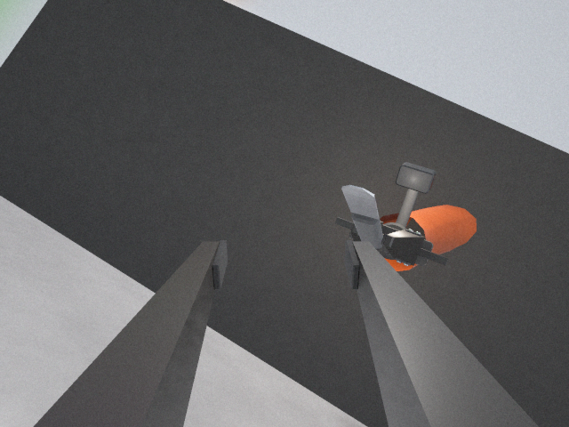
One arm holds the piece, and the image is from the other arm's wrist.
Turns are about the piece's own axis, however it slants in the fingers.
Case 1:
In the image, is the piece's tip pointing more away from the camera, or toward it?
Toward
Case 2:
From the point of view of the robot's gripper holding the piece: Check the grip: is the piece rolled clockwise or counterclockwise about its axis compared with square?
Clockwise
